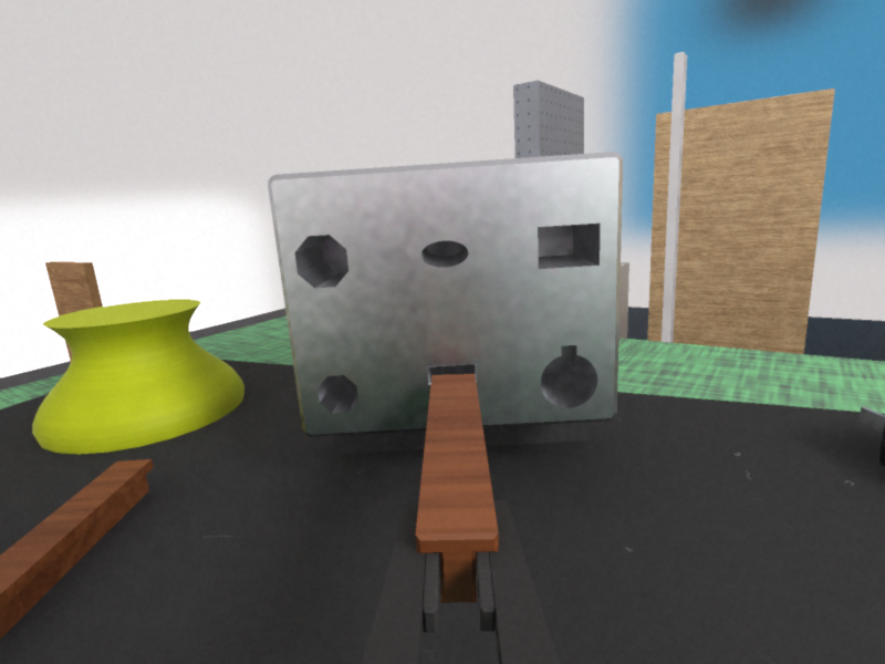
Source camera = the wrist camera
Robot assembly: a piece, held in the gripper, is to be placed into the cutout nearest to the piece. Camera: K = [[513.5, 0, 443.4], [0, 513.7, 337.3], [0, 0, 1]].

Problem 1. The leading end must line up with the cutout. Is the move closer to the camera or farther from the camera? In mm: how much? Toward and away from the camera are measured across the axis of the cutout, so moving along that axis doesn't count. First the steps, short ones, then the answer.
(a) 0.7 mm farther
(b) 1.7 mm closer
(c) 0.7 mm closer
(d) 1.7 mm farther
Leading end at (453, 393), cutout at (452, 388)
Gap along the axis ≈ 7.4 mm
Pushed straight in, it lands at (453, 386)
Its miss has a component of 2.0 px closer to the camera
Scale that way ≈ 2.8 px/mm
Offset = 2.0 / 2.8 = 0.7 mm
So: a
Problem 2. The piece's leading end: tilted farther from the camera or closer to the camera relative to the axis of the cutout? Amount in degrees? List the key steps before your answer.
If it were straight, the piece would be seen about 21° from end-on
It's seen about 21° from end-on
Its rear end leans 21 - 21 = 0°
So: 0°
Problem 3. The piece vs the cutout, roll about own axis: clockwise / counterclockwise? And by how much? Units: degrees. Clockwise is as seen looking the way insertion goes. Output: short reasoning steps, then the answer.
Across its leading end, its midline runs from (435, 394) to (472, 393)
Matched to the cutout, that would run from (435, 394) to (472, 392)
So it's rolled about 2° clockwise
So: 2° clockwise
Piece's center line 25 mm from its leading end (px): (454, 426)
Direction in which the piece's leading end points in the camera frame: [0.01, -0.25, 0.97]
